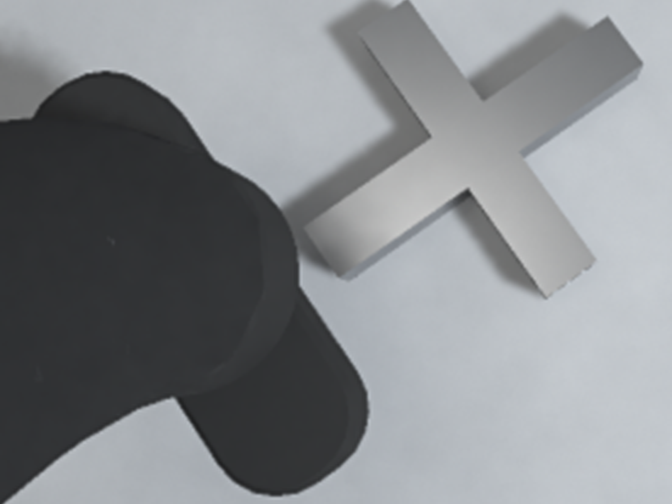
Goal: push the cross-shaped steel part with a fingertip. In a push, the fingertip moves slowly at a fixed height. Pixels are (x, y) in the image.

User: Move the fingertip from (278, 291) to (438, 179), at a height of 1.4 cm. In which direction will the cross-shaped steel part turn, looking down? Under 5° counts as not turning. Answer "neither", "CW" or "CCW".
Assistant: neither

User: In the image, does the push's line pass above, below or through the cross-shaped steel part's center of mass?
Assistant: Through it

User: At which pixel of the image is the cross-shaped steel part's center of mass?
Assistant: (477, 150)
